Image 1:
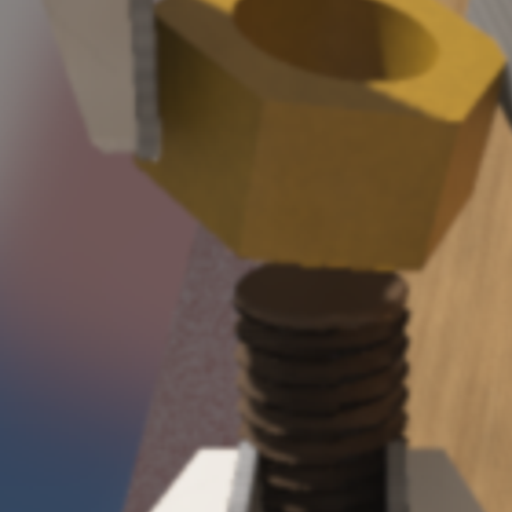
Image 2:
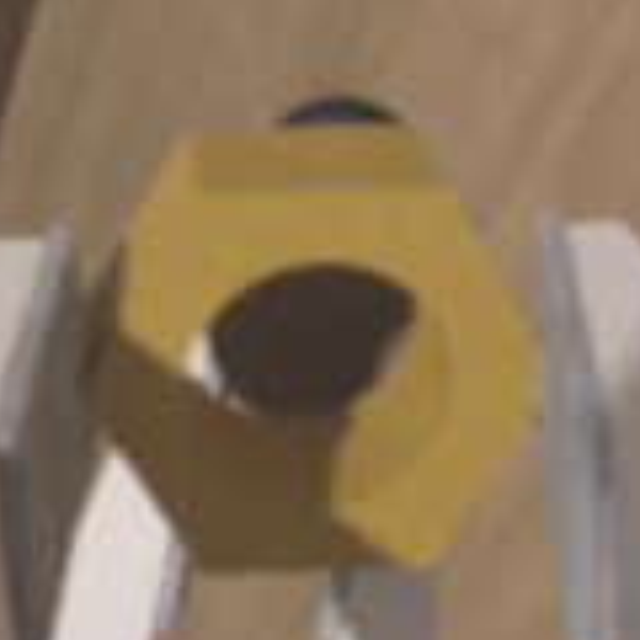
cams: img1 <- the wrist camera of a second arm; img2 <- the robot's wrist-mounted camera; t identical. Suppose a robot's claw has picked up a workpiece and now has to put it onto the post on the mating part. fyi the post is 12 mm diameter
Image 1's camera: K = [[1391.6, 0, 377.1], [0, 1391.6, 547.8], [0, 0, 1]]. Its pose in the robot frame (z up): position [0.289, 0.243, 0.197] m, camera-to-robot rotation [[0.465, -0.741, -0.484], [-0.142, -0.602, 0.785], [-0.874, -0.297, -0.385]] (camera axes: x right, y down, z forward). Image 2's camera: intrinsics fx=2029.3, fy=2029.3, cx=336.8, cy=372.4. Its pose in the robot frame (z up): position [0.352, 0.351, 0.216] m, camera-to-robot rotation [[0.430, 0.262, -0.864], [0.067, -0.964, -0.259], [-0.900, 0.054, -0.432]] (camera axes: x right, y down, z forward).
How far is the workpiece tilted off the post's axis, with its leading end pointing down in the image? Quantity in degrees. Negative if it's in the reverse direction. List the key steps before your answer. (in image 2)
Leading end at (295, 307)
10 mm back along its center line: (320, 386)
If it were straight, that would be at (287, 336)
The difference has a component of 52.2 px down in the image
At about 21.41 px/mm, that's 52.2 / 21.41 = 2.4 mm
Its tail end leans asin(2.4 / 10) = 14° that way, so its leading end points up in the image
Answer: -14

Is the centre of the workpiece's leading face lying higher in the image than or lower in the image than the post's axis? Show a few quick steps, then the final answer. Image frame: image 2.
Leading end at (295, 307), post at (309, 321)
Gap along the axis ≈ 6.2 mm
Pushed straight on, it lands at (300, 293)
Its miss has a component of 28.5 px up in the image
Scale that way ≈ 18.41 px/mm
Offset = 28.5 / 18.41 = 1.5 mm
Answer: Higher
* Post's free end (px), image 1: (321, 284)
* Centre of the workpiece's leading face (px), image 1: (308, 183)
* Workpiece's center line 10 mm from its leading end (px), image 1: (336, 34)
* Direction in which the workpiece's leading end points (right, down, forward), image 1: [-0.20, 0.71, 0.68]
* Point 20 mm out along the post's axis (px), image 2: (294, 382)
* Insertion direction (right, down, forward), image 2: [0.02, -0.16, 0.99]
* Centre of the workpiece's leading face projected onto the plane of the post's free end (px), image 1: (310, 276)

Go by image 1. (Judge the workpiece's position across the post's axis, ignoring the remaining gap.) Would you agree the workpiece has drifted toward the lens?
No

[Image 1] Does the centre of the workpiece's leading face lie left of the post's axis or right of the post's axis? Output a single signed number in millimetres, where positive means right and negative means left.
-0.7

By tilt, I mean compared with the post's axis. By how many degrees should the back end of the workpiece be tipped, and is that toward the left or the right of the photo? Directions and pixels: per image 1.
11°, toward the left.

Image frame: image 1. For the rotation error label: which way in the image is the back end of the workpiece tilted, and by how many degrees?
Right, 11°
